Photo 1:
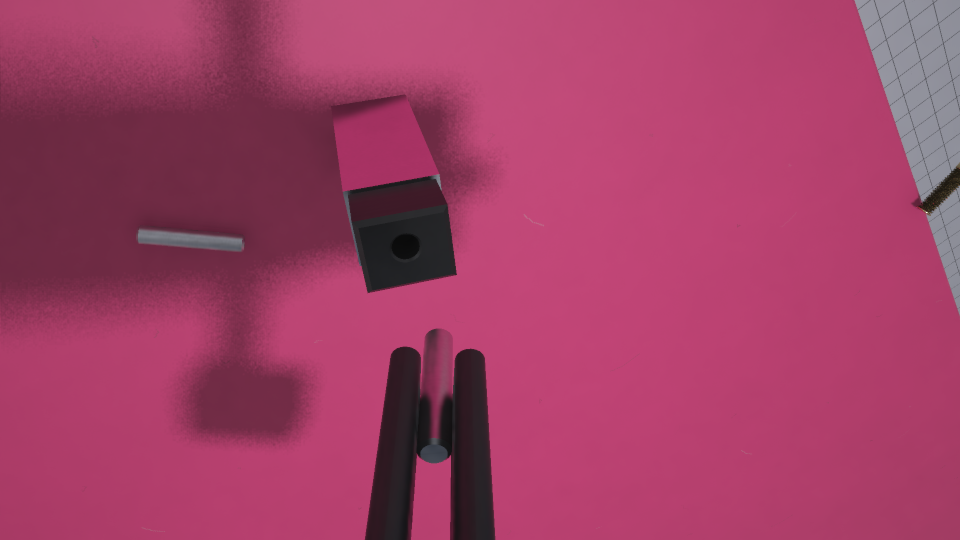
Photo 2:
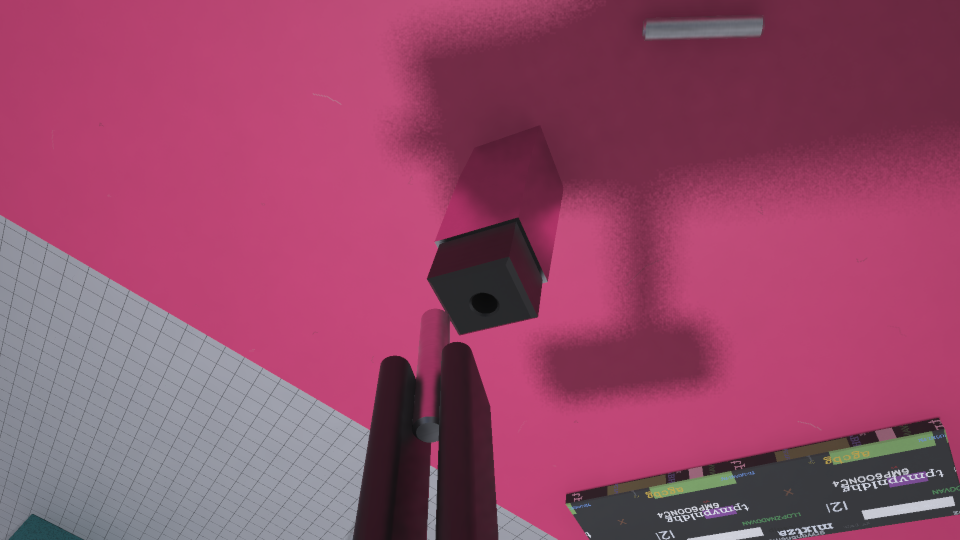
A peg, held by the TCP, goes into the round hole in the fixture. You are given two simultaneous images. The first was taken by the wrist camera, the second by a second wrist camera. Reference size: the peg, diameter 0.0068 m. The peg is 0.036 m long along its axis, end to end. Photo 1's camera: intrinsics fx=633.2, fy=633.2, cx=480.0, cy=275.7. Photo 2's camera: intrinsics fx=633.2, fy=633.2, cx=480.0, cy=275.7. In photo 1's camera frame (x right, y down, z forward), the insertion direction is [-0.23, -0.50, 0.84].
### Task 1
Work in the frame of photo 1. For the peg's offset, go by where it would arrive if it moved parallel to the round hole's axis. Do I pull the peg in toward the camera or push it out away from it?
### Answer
Pull it in toward the camera, 14.4 mm.
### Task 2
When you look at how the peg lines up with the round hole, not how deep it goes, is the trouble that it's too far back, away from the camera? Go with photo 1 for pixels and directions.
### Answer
Yes
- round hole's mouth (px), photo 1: (406, 248)
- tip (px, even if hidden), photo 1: (438, 337)
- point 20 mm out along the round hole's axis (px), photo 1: (417, 288)
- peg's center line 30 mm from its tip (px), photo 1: (435, 430)
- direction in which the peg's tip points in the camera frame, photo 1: [-0.03, -0.53, 0.85]
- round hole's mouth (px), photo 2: (484, 304)
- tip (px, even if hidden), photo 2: (435, 318)
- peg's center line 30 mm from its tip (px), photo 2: (431, 409)
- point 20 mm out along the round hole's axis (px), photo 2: (472, 356)
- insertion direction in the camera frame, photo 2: [0.15, -0.59, 0.79]
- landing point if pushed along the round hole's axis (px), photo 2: (452, 266)
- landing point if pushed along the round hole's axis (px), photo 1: (425, 291)
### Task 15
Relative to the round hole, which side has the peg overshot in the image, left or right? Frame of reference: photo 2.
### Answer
Left
